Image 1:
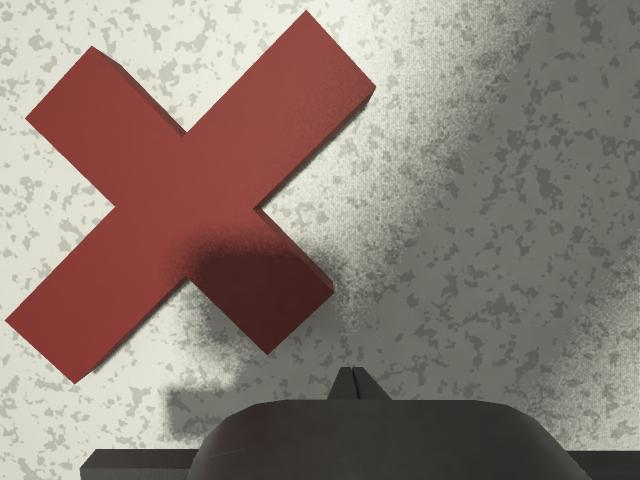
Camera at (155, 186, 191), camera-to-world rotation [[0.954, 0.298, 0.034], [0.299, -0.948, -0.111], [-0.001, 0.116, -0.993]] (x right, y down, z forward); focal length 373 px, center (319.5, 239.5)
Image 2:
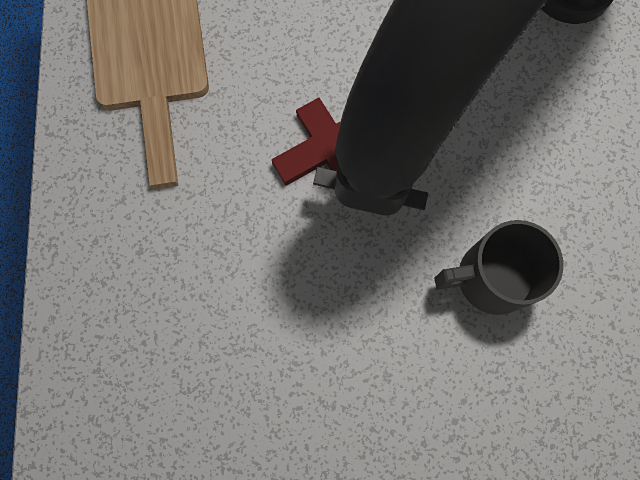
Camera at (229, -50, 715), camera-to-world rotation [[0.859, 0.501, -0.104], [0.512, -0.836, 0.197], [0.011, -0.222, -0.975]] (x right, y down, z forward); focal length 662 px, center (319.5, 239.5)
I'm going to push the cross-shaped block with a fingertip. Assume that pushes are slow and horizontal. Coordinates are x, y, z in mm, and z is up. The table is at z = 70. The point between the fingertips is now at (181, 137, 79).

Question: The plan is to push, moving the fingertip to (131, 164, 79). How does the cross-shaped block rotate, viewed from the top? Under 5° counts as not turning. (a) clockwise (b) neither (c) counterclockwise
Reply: b
